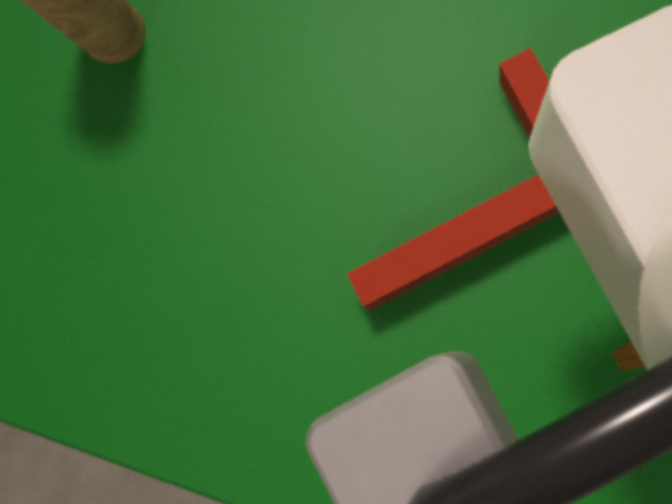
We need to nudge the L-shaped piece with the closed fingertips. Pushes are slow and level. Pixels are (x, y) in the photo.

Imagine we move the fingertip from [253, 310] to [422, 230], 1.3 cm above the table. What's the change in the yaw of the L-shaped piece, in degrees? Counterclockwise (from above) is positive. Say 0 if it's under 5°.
0

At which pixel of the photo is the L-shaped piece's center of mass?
[496, 195]

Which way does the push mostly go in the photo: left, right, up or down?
right
